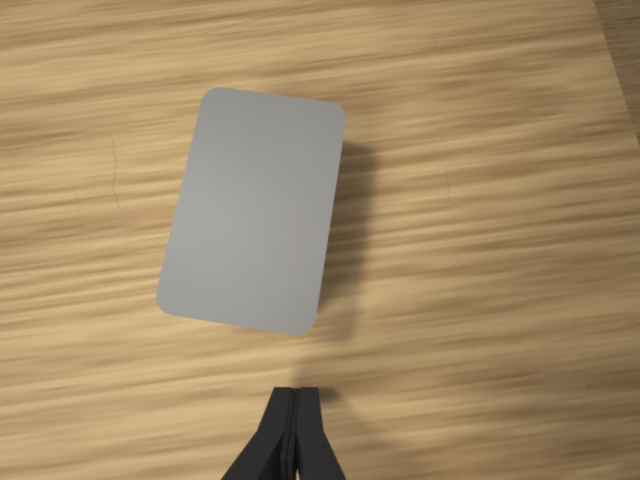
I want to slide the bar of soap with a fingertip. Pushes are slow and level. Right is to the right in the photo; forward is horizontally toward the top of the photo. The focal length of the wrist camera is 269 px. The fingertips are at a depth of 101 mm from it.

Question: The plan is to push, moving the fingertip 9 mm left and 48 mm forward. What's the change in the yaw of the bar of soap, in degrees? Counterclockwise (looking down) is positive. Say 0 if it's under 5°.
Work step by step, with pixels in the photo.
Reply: The push goes from [296, 404] to [275, 275].
In the photo, it goes mostly up.
The center of mass is at [262, 211]. Projected to the push's height, it's at [265, 214].
The push's line passes through the center of mass.
Pushing up, through the center of mass, slides it with almost no turn.
Answer: 0
